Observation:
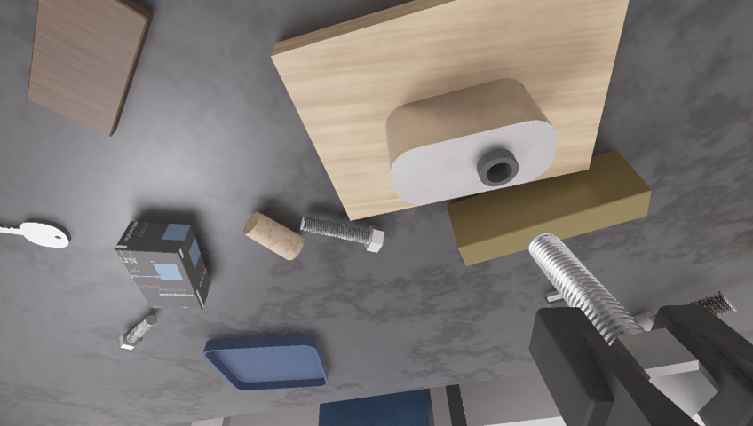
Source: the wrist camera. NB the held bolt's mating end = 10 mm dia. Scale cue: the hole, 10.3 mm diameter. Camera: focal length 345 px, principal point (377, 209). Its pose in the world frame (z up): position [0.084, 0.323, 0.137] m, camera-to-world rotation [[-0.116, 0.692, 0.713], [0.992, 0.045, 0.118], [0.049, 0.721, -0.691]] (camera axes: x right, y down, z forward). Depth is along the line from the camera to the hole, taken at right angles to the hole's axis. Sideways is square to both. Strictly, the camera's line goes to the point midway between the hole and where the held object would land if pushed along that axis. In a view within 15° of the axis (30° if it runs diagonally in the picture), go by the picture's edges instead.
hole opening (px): (499, 172)
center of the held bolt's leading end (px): (543, 245)
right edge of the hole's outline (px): (511, 167)
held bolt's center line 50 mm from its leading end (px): (653, 377)
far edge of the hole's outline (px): (503, 180)
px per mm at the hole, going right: 2.6
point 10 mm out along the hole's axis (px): (507, 189)
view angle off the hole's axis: 45 deg
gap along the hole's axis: 37.4 mm
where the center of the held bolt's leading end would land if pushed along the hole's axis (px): (508, 171)
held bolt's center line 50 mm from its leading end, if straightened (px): (628, 420)
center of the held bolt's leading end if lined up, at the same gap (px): (532, 246)

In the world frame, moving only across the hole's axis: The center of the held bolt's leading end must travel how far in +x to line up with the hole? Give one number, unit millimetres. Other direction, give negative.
0.8

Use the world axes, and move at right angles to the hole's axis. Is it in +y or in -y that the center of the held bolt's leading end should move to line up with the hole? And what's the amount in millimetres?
-y, 3.4 mm

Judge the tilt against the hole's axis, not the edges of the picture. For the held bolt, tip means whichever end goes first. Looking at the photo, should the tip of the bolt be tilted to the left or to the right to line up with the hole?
To the right.

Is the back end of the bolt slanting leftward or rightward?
It slants rightward.

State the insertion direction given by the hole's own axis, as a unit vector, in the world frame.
[0.00, 0.00, -1.00]

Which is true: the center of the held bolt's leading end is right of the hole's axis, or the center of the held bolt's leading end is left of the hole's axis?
right

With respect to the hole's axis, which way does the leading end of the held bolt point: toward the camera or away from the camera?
away

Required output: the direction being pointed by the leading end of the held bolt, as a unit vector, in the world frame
[0.36, 0.10, -0.93]
